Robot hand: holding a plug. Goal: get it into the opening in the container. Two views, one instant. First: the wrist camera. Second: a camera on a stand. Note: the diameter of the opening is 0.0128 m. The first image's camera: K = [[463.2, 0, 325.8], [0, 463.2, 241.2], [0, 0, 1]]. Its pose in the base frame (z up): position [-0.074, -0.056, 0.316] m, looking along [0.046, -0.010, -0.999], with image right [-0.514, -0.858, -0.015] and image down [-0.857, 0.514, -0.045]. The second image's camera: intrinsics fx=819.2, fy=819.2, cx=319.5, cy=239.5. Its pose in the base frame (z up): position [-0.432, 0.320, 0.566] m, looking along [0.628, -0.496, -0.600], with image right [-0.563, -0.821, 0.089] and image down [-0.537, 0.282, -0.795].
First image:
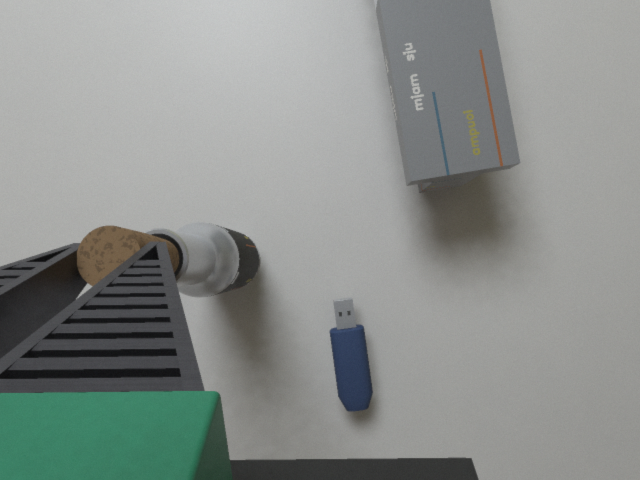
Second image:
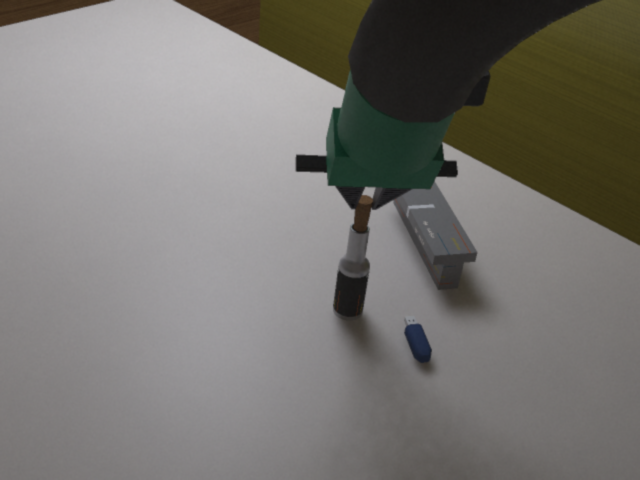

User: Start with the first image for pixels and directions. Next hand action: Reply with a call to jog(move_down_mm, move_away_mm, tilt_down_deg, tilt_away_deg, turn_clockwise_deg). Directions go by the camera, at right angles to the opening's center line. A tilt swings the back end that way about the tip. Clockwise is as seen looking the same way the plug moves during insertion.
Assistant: jog(-0.1, 0.3, 0, 0, 0)
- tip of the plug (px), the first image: (158, 259)
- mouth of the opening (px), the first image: (158, 258)
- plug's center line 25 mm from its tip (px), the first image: (111, 257)
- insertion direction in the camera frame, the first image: [0.01, 0.04, 1.00]
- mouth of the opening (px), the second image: (359, 227)
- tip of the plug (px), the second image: (360, 227)
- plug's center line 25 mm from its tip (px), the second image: (364, 200)
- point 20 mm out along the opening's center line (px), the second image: (363, 206)
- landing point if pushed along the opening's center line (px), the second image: (360, 227)
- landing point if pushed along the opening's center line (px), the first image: (159, 259)
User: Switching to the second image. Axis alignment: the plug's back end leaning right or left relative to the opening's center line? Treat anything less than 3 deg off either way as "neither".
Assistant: neither
